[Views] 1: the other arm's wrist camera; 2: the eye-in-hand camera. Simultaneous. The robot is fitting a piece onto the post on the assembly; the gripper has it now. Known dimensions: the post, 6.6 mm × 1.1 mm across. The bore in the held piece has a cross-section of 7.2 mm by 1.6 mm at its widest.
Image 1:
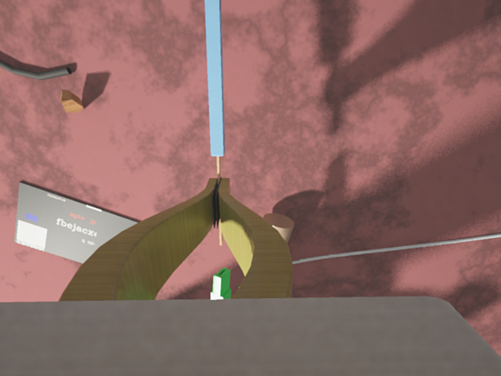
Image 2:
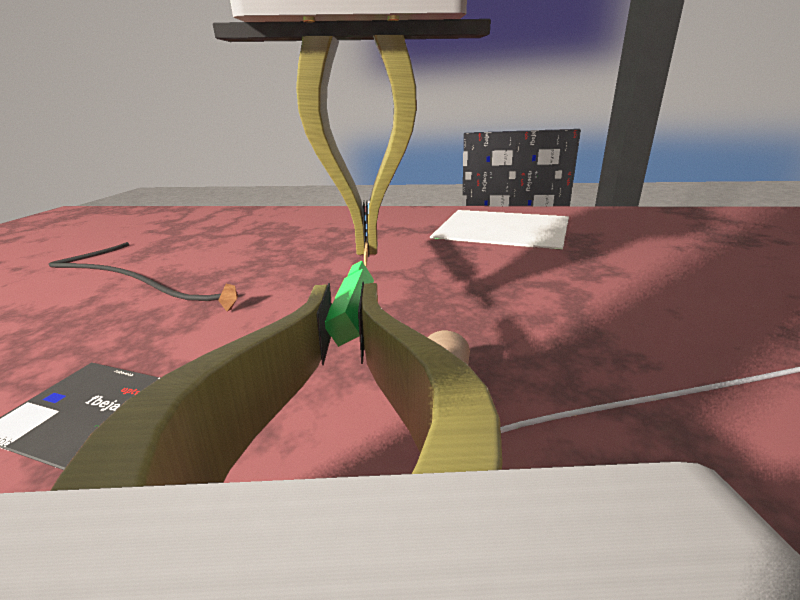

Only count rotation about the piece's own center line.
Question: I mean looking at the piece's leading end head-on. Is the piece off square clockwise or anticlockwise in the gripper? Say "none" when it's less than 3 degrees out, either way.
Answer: Clockwise

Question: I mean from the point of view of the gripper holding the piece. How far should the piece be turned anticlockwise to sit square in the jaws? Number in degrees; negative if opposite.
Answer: -28

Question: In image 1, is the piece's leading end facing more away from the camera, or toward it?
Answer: Toward

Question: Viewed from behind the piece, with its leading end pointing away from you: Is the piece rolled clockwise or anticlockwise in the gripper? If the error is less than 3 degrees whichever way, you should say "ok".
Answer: Anticlockwise
